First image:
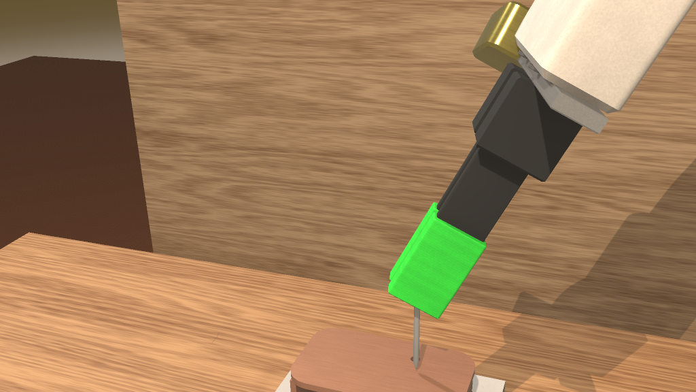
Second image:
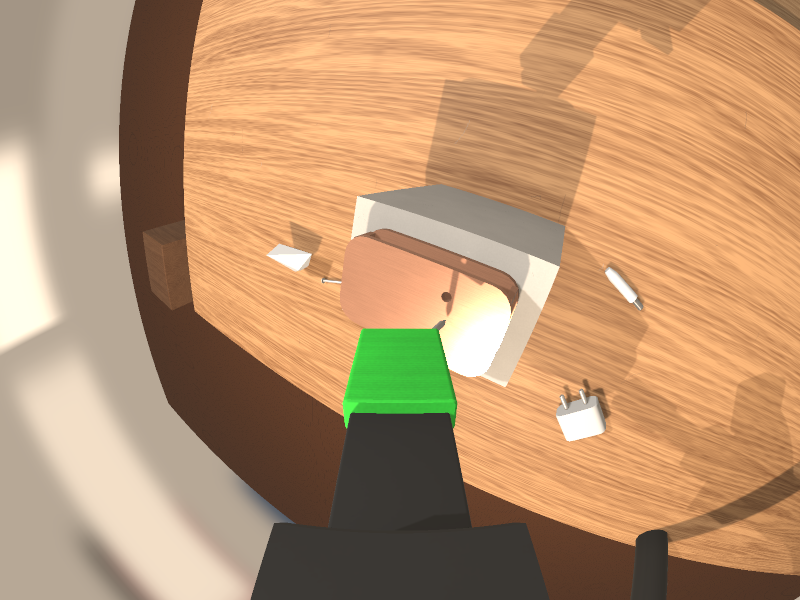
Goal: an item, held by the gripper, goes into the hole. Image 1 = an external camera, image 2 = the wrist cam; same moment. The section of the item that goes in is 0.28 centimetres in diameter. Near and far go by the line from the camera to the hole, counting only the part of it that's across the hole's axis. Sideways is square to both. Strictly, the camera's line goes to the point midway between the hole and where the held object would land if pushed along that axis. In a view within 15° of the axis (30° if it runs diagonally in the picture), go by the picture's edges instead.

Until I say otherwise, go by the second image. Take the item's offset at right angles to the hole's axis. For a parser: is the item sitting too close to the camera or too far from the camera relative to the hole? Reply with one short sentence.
It is too far from the camera.
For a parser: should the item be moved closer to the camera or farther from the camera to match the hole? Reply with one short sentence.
It should be moved closer to the camera.
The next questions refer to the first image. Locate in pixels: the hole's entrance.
(415, 358)
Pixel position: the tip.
(415, 368)
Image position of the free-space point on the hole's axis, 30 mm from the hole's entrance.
(416, 305)
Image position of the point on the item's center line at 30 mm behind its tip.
(416, 311)
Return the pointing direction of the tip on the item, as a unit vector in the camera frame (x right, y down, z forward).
[0.02, 0.94, 0.33]
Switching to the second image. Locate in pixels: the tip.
(445, 320)
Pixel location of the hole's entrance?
(446, 297)
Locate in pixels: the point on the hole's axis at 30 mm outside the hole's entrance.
(415, 326)
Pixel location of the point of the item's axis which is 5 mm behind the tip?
(441, 324)
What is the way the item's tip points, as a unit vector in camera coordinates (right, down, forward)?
[0.48, -0.28, 0.83]
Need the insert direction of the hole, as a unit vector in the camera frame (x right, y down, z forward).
[0.48, -0.35, 0.81]
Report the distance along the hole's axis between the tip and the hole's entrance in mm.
1.7 mm
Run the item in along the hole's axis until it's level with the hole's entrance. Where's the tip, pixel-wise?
(446, 318)
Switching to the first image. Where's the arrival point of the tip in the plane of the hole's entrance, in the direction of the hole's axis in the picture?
(415, 371)
